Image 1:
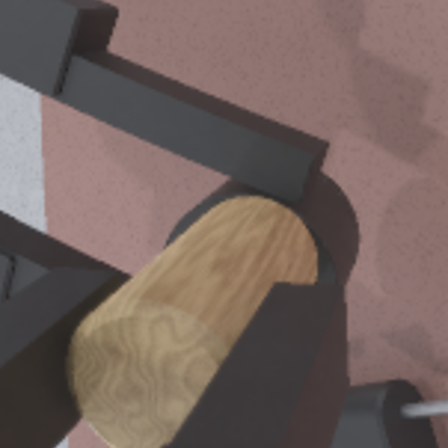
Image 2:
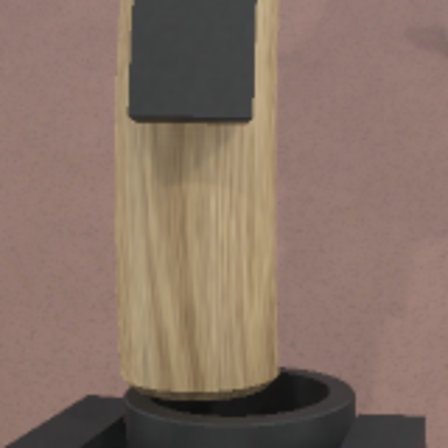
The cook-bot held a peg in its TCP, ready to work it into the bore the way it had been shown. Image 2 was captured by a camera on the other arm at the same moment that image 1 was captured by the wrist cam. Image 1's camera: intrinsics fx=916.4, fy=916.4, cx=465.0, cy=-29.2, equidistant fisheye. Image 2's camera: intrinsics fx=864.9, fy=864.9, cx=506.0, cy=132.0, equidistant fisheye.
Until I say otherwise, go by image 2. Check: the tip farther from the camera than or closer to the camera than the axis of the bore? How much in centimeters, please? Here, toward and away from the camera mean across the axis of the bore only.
0.25 cm farther

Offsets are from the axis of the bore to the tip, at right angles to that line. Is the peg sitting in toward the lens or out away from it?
out

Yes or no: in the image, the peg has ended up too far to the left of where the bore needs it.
Yes

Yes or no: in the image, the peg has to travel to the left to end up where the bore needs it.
No
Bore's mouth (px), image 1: [246, 283]
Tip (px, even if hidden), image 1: [255, 256]
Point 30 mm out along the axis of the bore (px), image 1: [211, 331]
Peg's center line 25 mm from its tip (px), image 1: [227, 293]
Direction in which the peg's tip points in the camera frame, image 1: [0.00, 0.01, 1.00]
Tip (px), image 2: [200, 382]
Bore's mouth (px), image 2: [238, 391]
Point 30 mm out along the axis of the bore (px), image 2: [233, 221]
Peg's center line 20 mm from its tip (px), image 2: [196, 271]
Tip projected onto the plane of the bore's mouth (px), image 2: [200, 388]
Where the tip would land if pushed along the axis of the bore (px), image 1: [256, 255]
